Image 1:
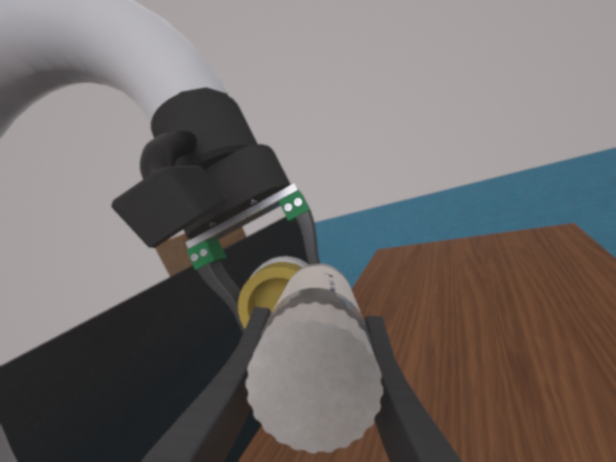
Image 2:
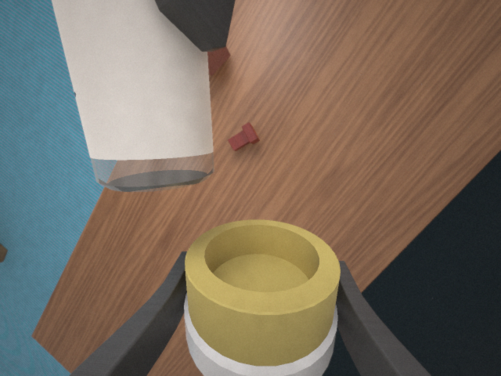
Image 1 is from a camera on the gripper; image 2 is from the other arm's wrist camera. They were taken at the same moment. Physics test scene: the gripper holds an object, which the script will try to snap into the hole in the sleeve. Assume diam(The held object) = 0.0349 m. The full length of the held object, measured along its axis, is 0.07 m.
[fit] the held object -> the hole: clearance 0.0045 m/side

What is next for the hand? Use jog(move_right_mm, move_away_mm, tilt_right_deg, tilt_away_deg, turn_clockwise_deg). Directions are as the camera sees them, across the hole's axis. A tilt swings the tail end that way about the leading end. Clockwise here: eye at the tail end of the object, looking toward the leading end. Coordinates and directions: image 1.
jog(-20.4, 28.1, 1, 2, 0)
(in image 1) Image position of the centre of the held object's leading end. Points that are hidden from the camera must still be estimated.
(318, 294)
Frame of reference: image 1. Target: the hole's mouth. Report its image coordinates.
(279, 309)
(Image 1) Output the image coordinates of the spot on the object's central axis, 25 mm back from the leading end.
(317, 313)
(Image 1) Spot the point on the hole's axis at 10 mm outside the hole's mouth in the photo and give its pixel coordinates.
(276, 315)
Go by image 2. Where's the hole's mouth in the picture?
(261, 248)
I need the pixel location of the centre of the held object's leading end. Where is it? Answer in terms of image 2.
(162, 178)
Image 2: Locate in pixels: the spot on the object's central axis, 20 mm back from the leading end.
(153, 115)
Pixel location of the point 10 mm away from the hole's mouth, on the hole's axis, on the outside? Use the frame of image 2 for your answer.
(261, 225)
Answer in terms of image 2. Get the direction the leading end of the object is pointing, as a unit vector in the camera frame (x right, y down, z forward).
[0.01, 0.96, 0.28]
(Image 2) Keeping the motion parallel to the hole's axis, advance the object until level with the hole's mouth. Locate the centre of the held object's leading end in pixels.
(170, 253)
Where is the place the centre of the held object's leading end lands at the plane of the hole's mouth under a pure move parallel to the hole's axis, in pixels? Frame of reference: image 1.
(319, 278)
